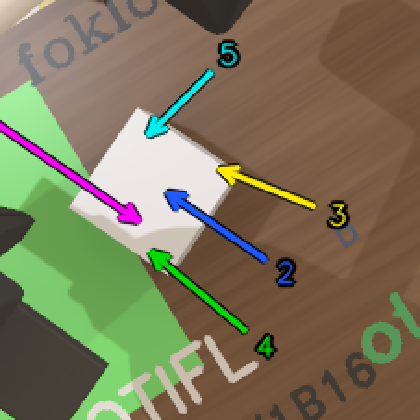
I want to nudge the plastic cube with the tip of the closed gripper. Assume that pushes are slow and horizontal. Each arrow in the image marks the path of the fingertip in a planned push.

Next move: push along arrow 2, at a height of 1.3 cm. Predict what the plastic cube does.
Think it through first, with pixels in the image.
The push goes from (264, 259) to (168, 193).
In the image, it goes mostly left.
The center of mass is at (159, 189).
The push's line passes through the center of mass.
Pushing left, through the center of mass, slides it with almost no turn.
Answer: It slides along with almost no turn.
